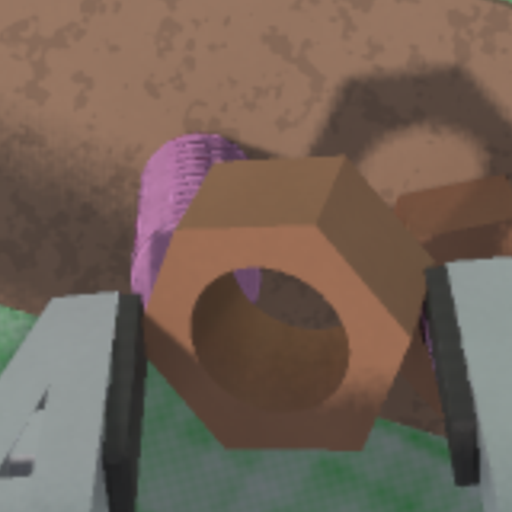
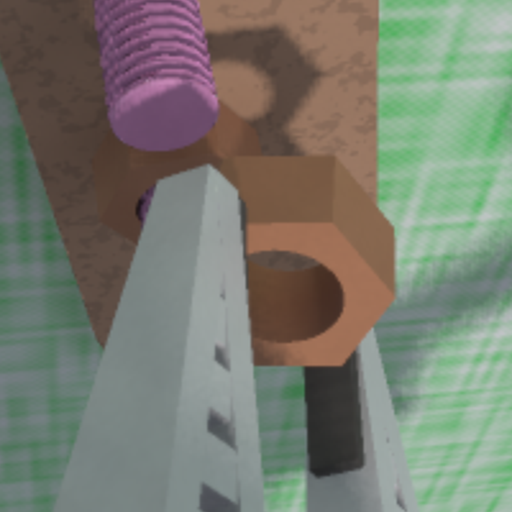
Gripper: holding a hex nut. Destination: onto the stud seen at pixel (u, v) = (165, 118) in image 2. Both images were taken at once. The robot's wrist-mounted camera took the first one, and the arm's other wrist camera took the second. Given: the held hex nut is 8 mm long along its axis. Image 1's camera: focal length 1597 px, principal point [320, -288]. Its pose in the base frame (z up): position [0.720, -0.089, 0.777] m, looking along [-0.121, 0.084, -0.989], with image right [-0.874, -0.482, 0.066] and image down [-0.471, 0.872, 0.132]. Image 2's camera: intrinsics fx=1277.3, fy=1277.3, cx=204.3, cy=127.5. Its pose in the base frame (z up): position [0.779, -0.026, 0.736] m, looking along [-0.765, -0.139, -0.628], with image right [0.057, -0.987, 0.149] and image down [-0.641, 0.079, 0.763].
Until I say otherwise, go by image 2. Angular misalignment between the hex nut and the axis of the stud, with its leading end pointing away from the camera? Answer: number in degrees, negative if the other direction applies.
14.8
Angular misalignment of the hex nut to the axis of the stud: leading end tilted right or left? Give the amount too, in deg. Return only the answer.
right, 12.6°
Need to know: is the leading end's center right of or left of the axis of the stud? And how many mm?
right, 8.3 mm
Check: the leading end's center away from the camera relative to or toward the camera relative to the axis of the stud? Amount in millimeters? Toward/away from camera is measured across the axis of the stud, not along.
away, 5.1 mm
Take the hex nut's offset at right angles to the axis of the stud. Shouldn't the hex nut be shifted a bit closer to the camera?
Yes
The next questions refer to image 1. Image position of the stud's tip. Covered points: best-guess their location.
[196, 281]
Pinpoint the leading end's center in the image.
[302, 262]
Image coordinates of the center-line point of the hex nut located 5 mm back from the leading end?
[283, 307]
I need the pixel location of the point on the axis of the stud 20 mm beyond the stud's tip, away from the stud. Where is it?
[192, 437]
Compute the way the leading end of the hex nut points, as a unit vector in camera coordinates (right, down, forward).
[0.24, -0.26, 0.94]
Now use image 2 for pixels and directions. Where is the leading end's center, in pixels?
[285, 226]
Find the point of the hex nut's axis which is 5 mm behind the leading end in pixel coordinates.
[281, 267]
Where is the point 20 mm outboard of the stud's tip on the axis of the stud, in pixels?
[198, 314]
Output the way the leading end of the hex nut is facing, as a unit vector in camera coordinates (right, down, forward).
[0.11, -0.61, 0.78]
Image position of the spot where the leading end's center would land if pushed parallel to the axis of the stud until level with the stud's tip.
[264, 135]
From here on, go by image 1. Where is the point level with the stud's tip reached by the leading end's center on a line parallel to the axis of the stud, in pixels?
[295, 197]
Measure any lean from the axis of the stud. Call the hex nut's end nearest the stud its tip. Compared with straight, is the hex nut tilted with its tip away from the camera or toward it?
It's tilted with its tip toward the camera.
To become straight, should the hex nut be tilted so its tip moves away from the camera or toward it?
It should be tilted so its tip moves away from the camera.
